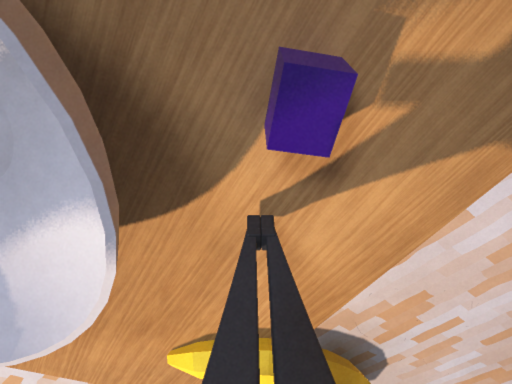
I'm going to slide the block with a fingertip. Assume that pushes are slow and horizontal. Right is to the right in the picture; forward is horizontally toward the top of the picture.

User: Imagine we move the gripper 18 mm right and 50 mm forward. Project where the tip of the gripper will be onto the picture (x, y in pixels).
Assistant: [306, 130]

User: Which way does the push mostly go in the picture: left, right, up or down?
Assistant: up

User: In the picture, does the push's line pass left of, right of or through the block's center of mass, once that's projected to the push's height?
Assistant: Right of it

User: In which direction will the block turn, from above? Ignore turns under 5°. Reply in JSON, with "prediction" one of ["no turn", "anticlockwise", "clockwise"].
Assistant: {"prediction": "anticlockwise"}

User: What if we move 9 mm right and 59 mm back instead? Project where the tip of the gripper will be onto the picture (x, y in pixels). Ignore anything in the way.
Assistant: [274, 293]

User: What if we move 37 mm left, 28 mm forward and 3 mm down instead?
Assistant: [178, 173]
